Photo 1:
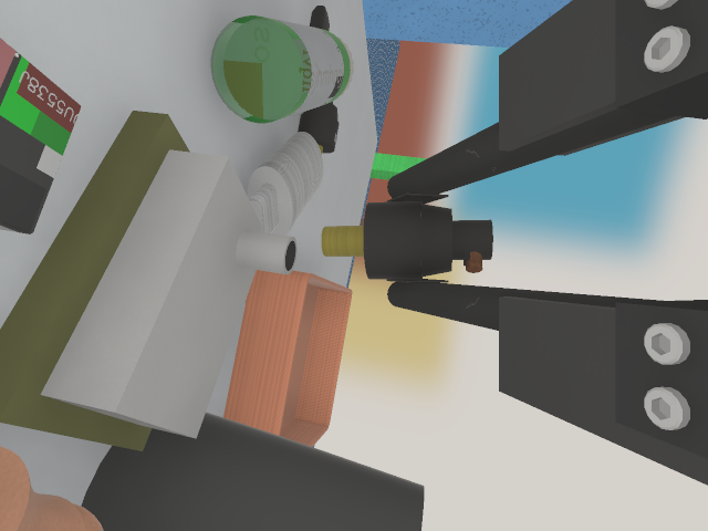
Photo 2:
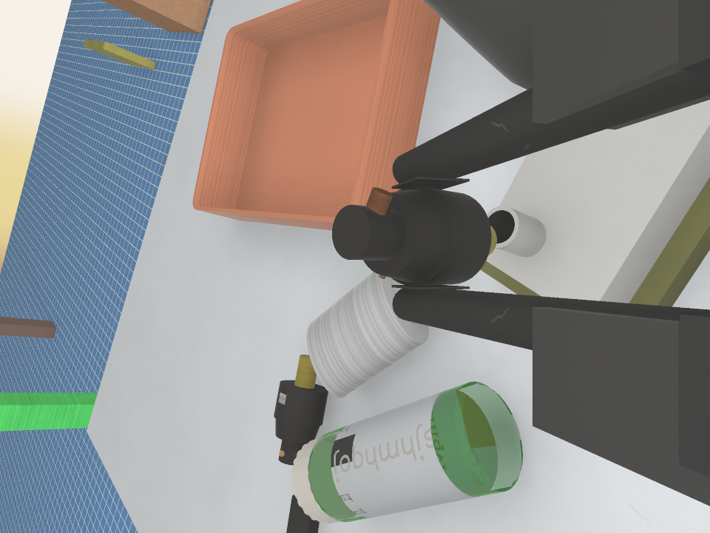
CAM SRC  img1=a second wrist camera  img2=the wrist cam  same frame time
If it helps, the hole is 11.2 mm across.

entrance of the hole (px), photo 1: [290, 255]
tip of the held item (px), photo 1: [324, 241]
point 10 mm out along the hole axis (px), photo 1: [316, 259]
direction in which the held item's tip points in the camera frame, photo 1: [-0.98, 0.00, 0.18]
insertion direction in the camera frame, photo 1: [-0.97, -0.15, 0.17]
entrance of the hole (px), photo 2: [499, 226]
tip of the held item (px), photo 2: [482, 240]
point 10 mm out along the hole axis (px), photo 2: [482, 220]
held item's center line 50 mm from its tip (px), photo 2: [370, 233]
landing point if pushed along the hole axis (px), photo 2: [503, 247]
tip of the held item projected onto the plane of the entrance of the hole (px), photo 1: [291, 236]

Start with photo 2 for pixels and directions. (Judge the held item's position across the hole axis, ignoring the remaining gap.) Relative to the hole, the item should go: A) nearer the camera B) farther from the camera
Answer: B

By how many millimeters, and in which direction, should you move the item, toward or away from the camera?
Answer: 4.5 mm away from the camera

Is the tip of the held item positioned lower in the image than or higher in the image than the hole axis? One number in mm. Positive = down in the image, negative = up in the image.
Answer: 5.9

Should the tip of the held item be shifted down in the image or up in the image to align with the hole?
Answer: up

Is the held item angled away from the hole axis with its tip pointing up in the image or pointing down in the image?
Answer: up

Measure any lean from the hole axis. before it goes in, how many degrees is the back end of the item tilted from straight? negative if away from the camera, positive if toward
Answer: +4°
